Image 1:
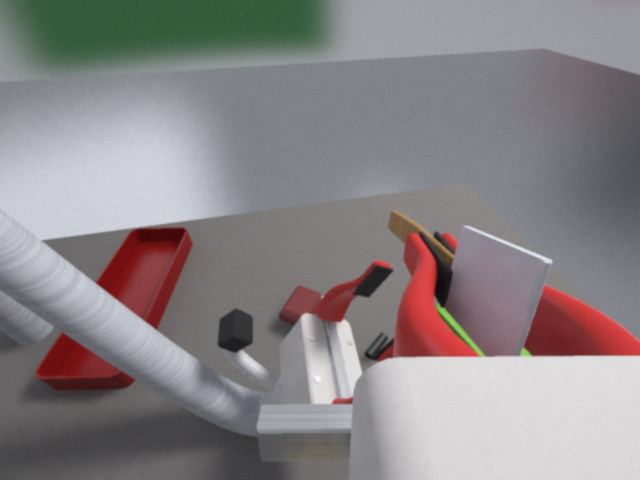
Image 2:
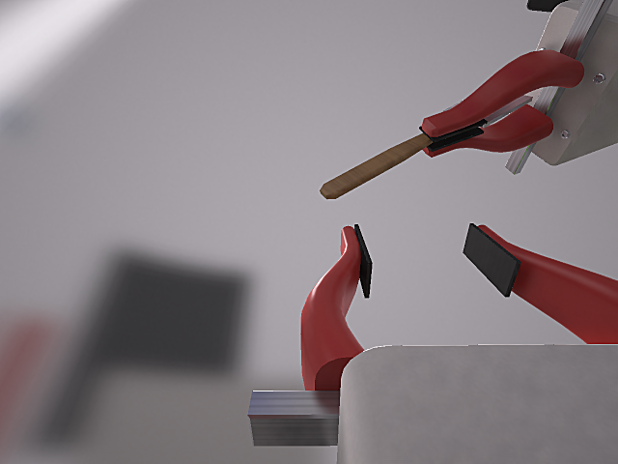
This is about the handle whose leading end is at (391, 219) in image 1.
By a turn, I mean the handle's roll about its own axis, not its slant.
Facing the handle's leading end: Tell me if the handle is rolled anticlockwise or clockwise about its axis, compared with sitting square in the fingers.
anticlockwise
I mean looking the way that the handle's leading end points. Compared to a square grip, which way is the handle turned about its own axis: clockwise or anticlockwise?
clockwise
